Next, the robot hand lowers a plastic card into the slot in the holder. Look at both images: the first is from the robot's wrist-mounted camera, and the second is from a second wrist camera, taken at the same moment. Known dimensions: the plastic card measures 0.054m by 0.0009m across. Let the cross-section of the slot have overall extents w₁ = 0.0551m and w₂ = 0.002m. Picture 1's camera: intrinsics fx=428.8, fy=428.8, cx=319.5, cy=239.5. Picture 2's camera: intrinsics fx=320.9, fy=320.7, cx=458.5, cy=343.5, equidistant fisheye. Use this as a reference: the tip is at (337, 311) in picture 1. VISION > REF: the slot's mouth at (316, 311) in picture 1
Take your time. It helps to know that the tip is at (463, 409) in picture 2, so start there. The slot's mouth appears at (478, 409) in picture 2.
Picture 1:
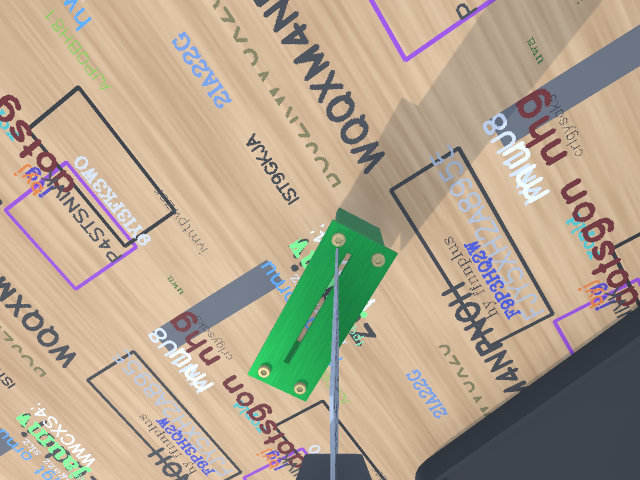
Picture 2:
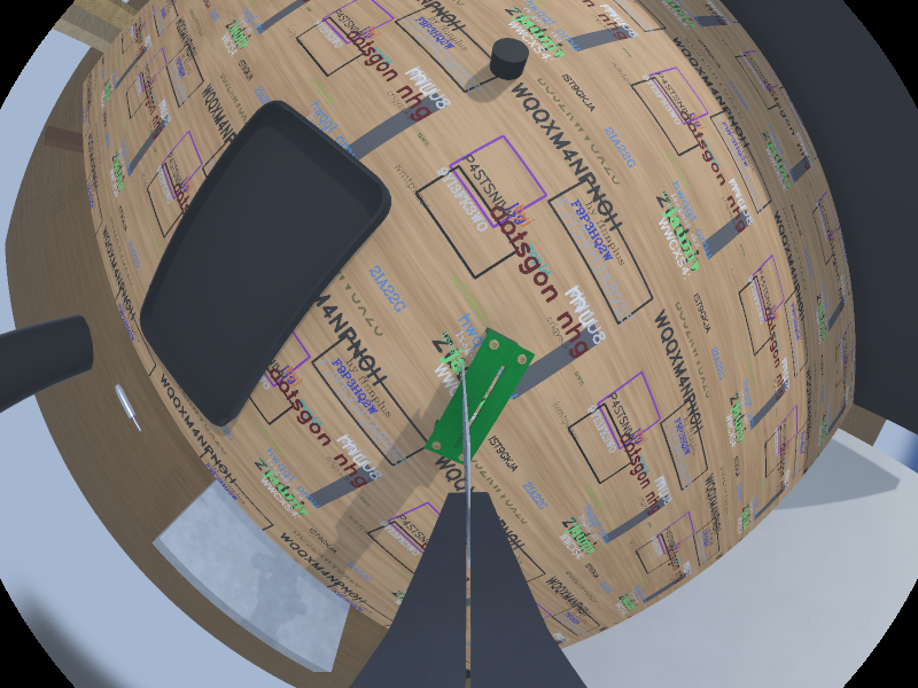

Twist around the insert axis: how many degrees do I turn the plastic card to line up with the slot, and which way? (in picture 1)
29°, clockwise

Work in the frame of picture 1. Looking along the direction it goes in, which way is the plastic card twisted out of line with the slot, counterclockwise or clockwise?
It's twisted 29° counterclockwise out of line.
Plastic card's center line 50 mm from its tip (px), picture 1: (335, 392)
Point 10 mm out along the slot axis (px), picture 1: (314, 323)
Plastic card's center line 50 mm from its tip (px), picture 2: (465, 457)
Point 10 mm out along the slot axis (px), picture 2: (480, 416)
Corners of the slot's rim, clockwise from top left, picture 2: (501, 366), (504, 368), (457, 447), (454, 446)
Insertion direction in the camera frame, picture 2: [-0.01, -0.20, 0.98]
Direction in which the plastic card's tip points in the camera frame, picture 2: [-0.01, -0.20, 0.98]
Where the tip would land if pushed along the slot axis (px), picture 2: (463, 409)
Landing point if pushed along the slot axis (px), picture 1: (337, 311)

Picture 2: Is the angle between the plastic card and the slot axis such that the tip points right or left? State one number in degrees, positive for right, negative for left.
0
